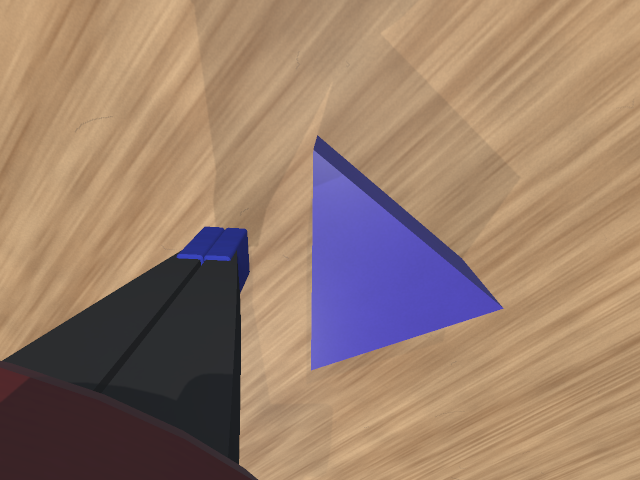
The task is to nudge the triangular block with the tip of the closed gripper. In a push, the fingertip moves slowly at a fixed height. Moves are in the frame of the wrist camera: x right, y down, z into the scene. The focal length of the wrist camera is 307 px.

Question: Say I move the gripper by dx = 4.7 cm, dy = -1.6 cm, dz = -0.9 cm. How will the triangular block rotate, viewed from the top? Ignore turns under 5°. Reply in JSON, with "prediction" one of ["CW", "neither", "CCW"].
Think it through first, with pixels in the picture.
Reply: The push goes from [227, 250] to [345, 208].
In the picture, it goes mostly right.
The center of mass is at [370, 262]. Projected to the push's height, it's at [367, 251].
The push's line passes above the center of mass.
Pushing right, above the center of mass, turns it clockwise.
Answer: {"prediction": "CW"}
